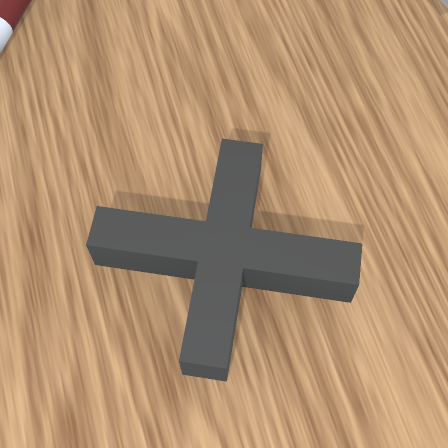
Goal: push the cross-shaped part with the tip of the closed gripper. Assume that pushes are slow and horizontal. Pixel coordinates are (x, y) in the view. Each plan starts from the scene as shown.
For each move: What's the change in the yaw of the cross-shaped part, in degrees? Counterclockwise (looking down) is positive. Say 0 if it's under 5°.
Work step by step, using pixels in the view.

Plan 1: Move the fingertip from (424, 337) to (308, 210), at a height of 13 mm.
Center of mass: (224, 254)
Looking along the push, its line passes 45 mm right of the center of mass.
Pushing on the right turns it counterclockwise.
Answer: 33

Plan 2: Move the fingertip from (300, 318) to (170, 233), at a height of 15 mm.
Center of mass: (224, 254)
Looking along the push, its line passes 7 mm left of the center of mass.
Pushing on the left turns it clockwise.
Answer: -25

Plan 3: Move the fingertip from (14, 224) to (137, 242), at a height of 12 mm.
Center of mass: (224, 254)
The line of the push goes through the center of mass.
That leaves almost no lever to turn it.
Answer: 0

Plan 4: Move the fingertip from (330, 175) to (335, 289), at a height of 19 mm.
Center of mass: (224, 254)
Looking along the push, its line passes 50 mm left of the center of mass.
Pushing on the left turns it clockwise.
Answer: -27

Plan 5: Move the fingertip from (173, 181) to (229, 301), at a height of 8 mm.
Center of mass: (224, 254)
Looking along the push, its line passes 7 mm right of the center of mass.
Pushing on the right turns it counterclockwise.
Answer: 25

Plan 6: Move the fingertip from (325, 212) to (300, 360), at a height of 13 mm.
Center of mass: (224, 254)
Looking along the push, its line passes 42 mm left of the center of mass.
Pushing on the left turns it clockwise.
Answer: -50

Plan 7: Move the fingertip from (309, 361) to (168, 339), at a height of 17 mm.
Center of mass: (224, 254)
Looking along the push, its line passes 45 mm left of the center of mass.
Pushing on the left turns it clockwise.
Answer: -32

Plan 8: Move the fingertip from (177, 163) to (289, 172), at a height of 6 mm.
Center of mass: (224, 254)
Looking along the push, its line passes 50 mm left of the center of mass.
Pushing on the left turns it clockwise.
Answer: -36
